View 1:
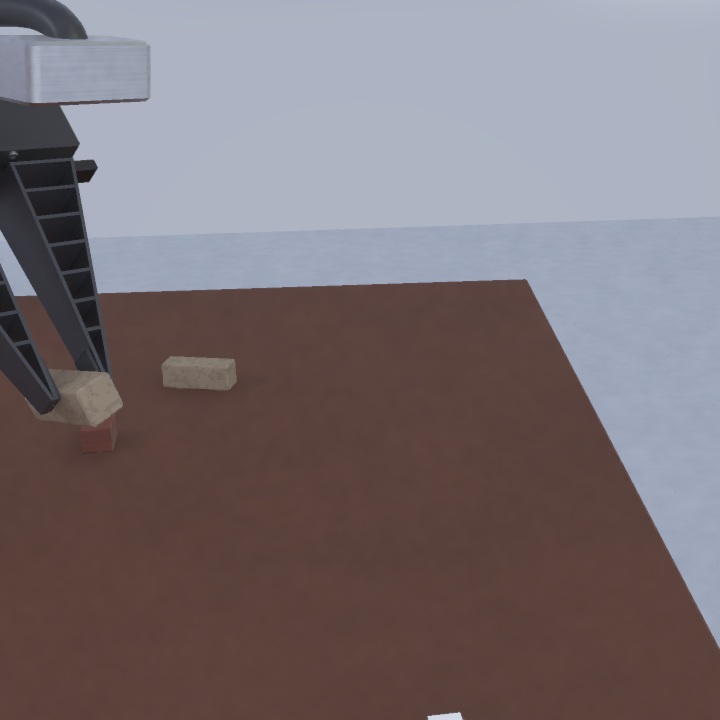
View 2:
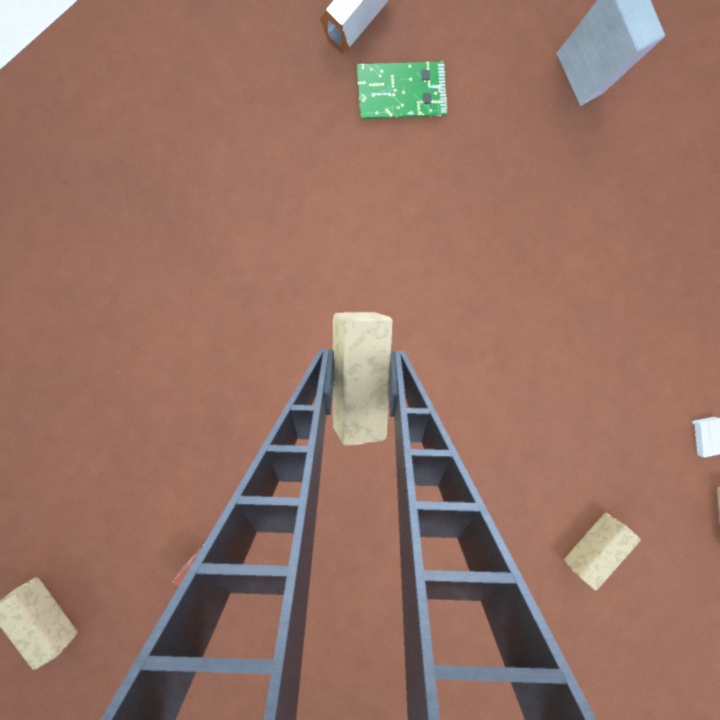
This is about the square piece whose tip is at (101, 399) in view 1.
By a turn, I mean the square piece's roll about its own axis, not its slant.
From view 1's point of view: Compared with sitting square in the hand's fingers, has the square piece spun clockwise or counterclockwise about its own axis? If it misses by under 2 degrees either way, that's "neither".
Counterclockwise
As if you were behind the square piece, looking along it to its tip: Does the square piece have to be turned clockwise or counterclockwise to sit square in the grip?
Counterclockwise
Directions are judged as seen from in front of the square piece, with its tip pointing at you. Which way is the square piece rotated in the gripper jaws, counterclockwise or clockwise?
Counterclockwise
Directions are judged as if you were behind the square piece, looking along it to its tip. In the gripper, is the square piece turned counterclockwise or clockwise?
Clockwise
